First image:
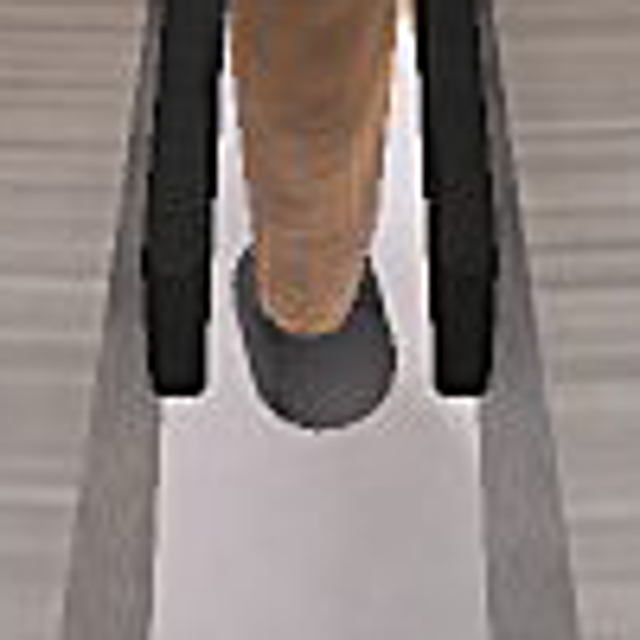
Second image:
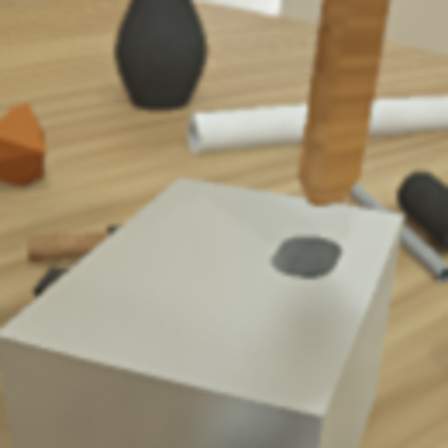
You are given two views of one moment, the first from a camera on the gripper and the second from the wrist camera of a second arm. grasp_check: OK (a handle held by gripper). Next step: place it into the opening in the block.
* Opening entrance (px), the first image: (313, 324)
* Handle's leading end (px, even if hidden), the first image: (319, 265)
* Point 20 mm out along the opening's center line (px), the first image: (291, 272)
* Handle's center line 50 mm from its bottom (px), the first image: (318, 37)
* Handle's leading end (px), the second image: (325, 200)
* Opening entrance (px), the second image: (307, 255)
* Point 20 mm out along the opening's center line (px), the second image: (318, 124)
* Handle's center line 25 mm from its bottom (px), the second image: (352, 30)
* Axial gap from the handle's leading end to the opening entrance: 8 mm
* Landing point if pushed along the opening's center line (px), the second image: (320, 251)
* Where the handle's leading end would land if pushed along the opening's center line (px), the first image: (327, 287)
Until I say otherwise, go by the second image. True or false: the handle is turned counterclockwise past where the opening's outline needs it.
False
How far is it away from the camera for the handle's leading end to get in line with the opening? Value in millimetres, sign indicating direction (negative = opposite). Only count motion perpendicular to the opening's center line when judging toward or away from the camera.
-2
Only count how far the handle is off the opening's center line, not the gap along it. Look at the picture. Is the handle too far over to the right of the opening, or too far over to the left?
right
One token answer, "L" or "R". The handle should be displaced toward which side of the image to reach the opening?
L
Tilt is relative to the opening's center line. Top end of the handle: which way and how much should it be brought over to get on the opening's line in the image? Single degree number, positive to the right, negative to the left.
-4°
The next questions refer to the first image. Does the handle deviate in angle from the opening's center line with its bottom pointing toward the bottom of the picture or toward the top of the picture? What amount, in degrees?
Down, 1°
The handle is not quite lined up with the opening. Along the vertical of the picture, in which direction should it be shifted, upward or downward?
Downward
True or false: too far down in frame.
False
